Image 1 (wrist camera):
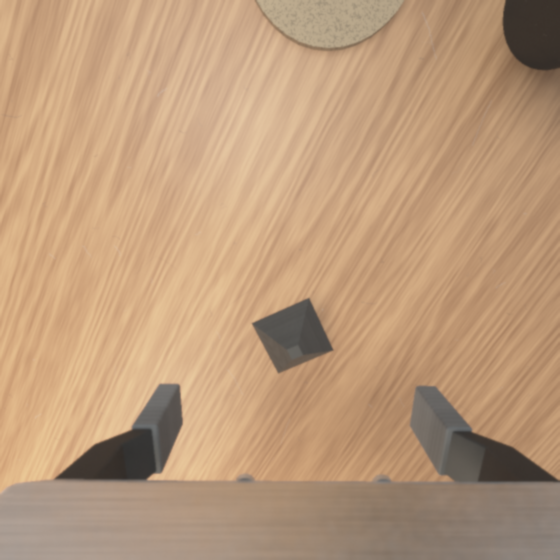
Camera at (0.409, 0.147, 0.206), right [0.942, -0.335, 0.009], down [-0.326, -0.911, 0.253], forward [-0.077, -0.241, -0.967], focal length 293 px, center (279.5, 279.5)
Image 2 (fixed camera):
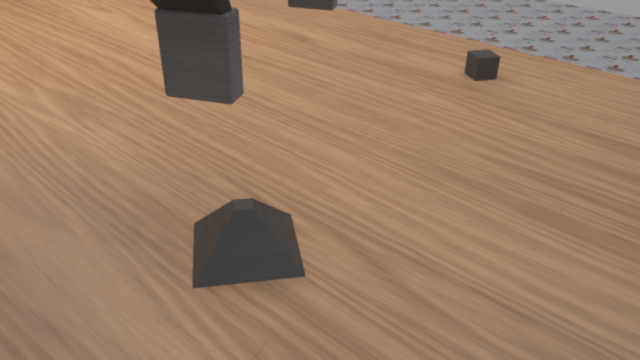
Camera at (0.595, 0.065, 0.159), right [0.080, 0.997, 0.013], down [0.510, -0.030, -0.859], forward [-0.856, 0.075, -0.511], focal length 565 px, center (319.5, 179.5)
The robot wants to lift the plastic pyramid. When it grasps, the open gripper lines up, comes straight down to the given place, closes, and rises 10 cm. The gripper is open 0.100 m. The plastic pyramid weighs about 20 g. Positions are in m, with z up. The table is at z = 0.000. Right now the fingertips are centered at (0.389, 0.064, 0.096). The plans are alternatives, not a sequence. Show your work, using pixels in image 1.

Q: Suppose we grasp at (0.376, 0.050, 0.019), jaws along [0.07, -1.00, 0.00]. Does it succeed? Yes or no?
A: Open fingertips: (249, 291) and (306, 408)
Their height above the table: 0.019 m
Way in: clear.
The fingers overlap it by 0.005 m from their tips.
They meet a corner or a slope.
That's too steep for friction to hold.
Answer: No

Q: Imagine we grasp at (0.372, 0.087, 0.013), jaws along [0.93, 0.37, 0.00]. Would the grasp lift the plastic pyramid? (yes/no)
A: Open fingertips: (205, 349) and (312, 259)
Their height above the table: 0.013 m
Way in: clear.
Between the pads: nothing. They close 0.015 m to the side of it.
Answer: no
